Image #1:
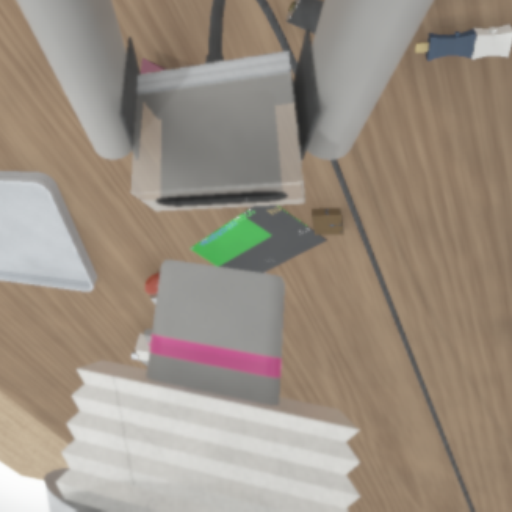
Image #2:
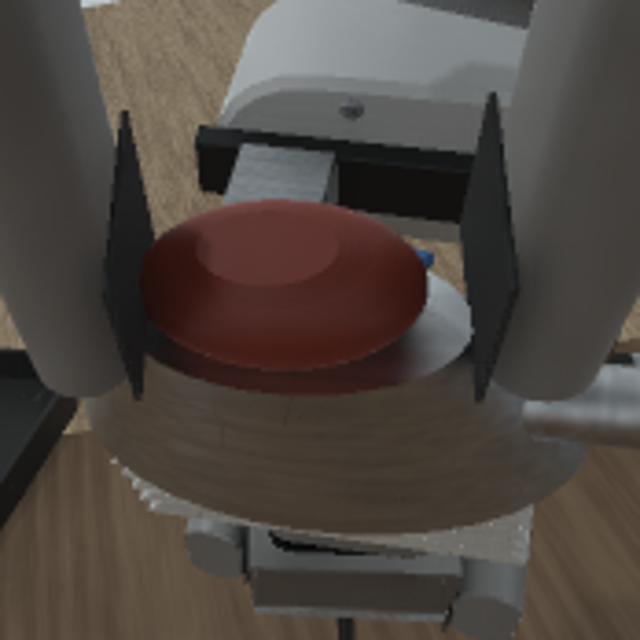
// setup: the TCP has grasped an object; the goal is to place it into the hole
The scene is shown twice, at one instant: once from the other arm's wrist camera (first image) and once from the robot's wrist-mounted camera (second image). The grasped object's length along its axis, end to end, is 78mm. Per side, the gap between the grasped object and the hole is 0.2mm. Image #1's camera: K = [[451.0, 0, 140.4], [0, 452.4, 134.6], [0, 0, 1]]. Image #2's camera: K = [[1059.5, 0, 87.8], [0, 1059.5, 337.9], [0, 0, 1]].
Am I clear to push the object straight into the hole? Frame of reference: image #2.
Not yet. Tilt the object's tail end 7° to the right, pivoting on its tip. Twist it 9° anticlockwise, as seen from its tail end. Shift the object 5 mm further from the camera. Then slide it straight in.
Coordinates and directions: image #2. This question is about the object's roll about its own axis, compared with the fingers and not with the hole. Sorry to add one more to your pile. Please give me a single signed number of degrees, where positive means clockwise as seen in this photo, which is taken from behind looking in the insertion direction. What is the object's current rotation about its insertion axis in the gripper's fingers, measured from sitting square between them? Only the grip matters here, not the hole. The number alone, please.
9
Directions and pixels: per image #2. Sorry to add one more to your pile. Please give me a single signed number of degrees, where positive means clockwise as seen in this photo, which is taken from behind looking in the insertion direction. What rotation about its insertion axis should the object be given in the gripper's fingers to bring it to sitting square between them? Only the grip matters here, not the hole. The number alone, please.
-9
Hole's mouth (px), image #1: (219, 199)
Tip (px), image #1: (221, 268)
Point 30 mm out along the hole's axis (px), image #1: (224, 361)
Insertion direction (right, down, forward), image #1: [0.04, -0.92, 0.38]
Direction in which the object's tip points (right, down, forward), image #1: [0.16, -0.93, 0.33]
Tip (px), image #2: (350, 529)
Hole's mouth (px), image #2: (352, 527)
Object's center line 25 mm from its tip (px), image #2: (331, 467)
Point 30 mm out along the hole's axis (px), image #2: (360, 456)
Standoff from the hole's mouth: 13 mm
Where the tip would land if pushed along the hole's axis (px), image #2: (347, 556)
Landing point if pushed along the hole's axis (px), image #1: (219, 205)
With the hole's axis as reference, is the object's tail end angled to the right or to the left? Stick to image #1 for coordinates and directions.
Left
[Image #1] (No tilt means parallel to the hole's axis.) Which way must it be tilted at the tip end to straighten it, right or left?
left
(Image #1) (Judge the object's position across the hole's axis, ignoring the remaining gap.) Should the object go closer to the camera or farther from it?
Closer
